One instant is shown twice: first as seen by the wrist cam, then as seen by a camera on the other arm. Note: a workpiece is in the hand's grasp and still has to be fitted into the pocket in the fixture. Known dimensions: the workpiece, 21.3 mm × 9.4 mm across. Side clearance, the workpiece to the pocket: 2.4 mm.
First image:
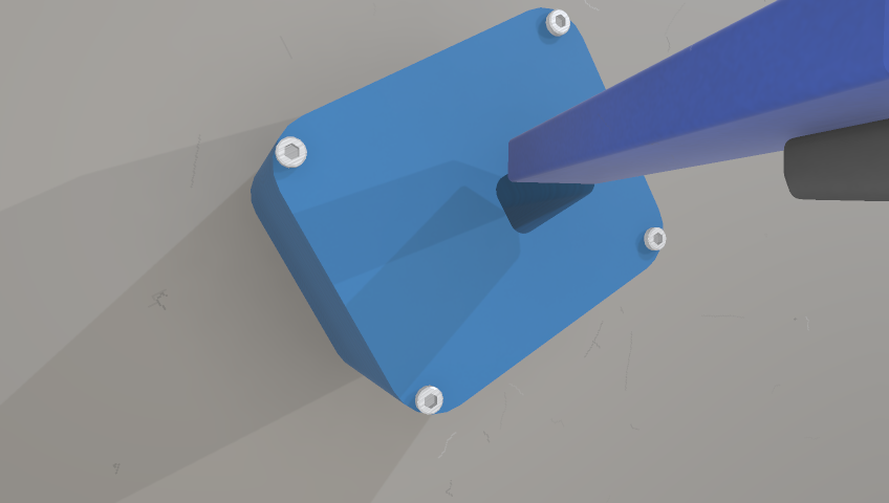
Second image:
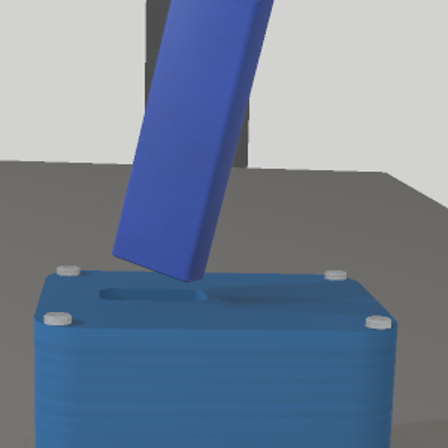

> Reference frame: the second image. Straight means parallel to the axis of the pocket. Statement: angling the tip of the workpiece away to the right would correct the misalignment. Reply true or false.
true
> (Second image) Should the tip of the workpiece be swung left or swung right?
It should be swung right.
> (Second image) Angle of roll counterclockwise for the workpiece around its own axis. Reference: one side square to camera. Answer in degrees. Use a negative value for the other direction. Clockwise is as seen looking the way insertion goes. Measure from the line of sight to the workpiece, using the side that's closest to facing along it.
-25.1
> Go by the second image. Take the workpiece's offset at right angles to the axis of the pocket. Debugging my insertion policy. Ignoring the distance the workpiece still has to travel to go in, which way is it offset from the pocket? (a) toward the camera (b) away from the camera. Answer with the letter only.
a
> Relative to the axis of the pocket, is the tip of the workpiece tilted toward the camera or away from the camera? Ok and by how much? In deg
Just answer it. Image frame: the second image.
away, 3.1°
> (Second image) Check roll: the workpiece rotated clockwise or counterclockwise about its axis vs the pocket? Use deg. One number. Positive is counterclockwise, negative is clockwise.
-29.4
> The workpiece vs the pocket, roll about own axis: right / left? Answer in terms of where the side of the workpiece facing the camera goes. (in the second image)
left
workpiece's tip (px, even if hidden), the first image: (554, 161)
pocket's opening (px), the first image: (547, 185)
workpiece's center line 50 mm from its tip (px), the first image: (691, 118)
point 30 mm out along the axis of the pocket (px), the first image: (636, 166)
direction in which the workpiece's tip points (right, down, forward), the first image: [-0.17, -0.04, 0.98]
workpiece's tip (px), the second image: (157, 267)
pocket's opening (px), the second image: (153, 294)
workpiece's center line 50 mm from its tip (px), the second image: (207, 59)
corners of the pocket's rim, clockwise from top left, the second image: (99, 288), (205, 289), (208, 301), (98, 299)
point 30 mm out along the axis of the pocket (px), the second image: (155, 171)
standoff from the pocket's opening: 7.7 mm
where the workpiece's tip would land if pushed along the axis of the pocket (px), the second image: (156, 299)
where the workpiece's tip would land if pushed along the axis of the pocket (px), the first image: (535, 166)
